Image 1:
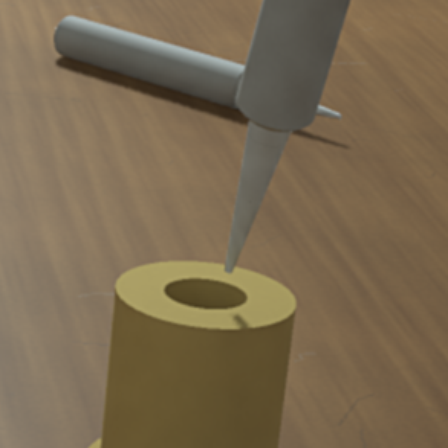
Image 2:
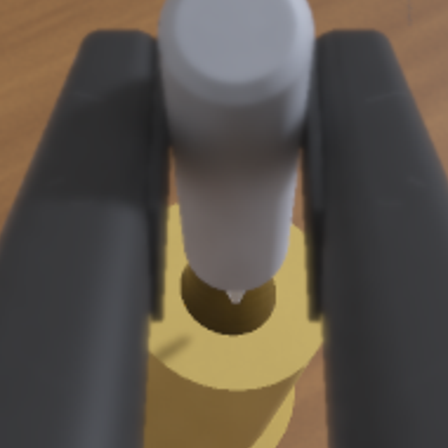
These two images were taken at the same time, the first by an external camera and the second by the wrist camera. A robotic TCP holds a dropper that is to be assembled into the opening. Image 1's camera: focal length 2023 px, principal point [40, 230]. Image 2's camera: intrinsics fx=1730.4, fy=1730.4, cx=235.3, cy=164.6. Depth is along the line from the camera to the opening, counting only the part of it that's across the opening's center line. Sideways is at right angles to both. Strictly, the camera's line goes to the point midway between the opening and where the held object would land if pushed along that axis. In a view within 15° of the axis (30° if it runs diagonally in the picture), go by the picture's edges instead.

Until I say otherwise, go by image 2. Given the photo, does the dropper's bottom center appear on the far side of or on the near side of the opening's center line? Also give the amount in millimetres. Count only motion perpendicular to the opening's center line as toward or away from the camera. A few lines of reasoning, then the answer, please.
Image 2: bottom at [235, 298], opening at [228, 290]
Image 1: bottom at [228, 270], opening at [205, 293]
Let g be the gap along the axis, d the offset away from image 2's camera, and s the offset to the right in image 2
s ≈ 1.0 mm
In image 2 it looks -0.4 mm out along the axis: 0.47 g + 0.88 d - 0.01 s = -0.4
In image 1 it looks 3.0 mm out along the axis: 0.93 g + 0.26 d + 0.25 s = 3.0
Solving: g = 3.6 mm, d = -2.4 mm
Final answer: Near side, 2.4 mm

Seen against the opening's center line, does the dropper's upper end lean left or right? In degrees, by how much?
Left, 6°

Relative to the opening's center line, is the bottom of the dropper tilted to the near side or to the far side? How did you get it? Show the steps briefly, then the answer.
If it were straight, the dropper would be seen about 28° from end-on
It's seen about 12° from end-on
Its upper end leans 28 - 12 = 16° to the near side, so its bottom points to the far side
Final answer: Far side
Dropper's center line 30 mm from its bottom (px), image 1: [290, 57]
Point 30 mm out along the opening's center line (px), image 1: [232, 49]
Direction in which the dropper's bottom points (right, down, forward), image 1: [-0.17, 0.79, 0.59]
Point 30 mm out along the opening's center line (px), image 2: [301, 143]
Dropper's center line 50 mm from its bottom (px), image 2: [235, 148]
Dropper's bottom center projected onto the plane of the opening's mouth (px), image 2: [228, 313]
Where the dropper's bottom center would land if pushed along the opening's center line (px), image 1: [225, 298]

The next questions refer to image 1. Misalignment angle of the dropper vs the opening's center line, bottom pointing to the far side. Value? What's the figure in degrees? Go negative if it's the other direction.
16
